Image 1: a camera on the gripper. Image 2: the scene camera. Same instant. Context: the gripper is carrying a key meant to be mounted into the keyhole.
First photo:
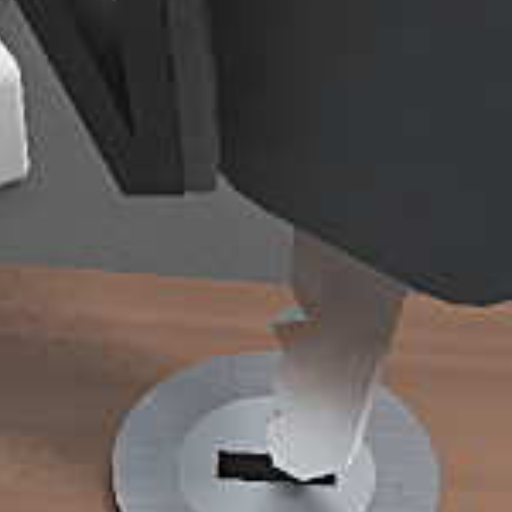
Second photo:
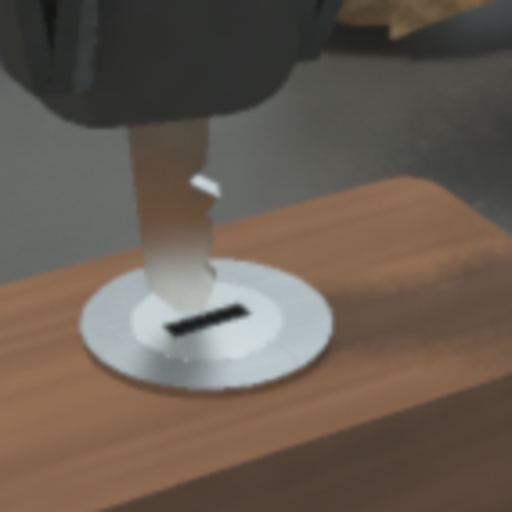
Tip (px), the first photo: (294, 464)
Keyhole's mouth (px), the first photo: (277, 469)
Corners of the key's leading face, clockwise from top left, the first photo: (286, 448), (315, 464), (302, 481), (273, 465)
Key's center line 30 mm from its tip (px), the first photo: (394, 79)
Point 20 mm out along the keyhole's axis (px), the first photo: (294, 232)
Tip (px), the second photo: (191, 306)
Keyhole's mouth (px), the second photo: (207, 320)
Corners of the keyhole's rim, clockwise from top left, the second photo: (160, 325), (239, 302), (253, 315), (173, 338)
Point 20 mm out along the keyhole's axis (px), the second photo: (209, 116)
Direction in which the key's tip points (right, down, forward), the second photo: [0.07, 0.92, 0.39]
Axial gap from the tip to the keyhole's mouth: 1.4 mm
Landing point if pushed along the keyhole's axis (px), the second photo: (191, 320)
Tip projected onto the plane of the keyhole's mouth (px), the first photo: (293, 478)
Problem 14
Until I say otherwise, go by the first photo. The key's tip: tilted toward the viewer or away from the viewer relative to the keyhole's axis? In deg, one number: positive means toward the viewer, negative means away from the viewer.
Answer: -0.3
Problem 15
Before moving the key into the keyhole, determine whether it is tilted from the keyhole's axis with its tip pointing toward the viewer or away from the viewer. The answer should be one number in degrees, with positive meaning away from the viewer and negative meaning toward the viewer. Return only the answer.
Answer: 0.3
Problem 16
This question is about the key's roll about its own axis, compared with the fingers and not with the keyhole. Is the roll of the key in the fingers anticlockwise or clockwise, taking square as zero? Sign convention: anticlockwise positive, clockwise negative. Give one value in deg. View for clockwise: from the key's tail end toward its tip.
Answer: -26.9
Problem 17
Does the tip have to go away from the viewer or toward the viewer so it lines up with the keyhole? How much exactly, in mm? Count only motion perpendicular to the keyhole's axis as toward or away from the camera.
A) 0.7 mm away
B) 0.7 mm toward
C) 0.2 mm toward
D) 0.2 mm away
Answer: A
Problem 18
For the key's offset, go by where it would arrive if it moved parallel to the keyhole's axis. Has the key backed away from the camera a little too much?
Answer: No
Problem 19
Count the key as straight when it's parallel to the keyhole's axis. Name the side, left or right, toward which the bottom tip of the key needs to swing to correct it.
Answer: right
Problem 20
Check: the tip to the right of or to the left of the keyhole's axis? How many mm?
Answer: Right, 1.2 mm
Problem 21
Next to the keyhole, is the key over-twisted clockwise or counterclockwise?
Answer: clockwise
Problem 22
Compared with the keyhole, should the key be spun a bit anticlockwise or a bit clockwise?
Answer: anticlockwise
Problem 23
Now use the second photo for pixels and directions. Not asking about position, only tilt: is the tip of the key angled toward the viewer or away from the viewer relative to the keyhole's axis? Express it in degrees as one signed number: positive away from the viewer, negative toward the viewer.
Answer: 2.8
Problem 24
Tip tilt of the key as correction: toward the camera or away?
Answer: As correction, the tip should be tilted 2.8° toward the camera.
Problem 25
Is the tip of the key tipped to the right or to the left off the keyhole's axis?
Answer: Right
